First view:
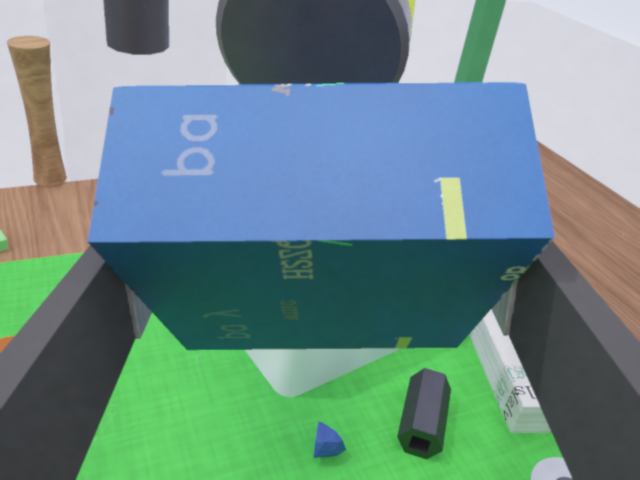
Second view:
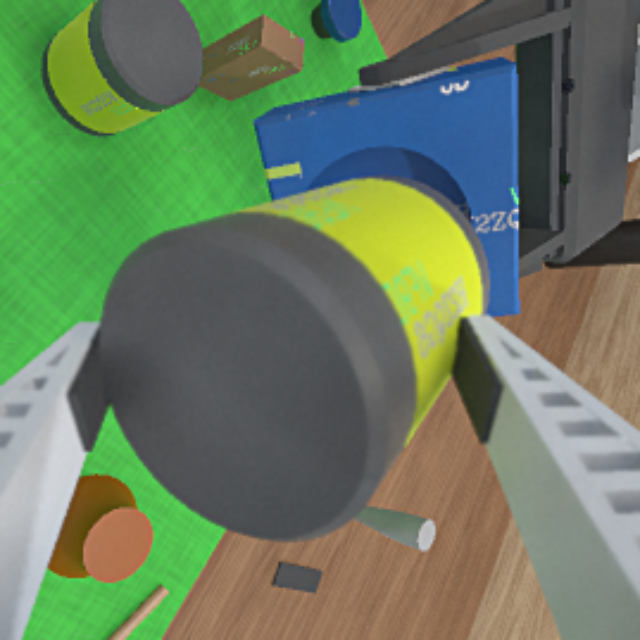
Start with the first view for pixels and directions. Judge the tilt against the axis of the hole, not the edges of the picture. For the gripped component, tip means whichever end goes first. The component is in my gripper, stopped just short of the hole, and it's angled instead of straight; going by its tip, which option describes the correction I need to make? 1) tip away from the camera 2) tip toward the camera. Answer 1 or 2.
1
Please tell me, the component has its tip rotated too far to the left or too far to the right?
Too far to the left.
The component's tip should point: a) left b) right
b
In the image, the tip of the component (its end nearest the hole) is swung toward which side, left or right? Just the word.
left
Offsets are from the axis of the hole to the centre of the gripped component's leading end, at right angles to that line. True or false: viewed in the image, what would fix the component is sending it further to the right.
False
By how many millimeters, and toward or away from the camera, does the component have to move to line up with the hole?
2.9 mm away from the camera.
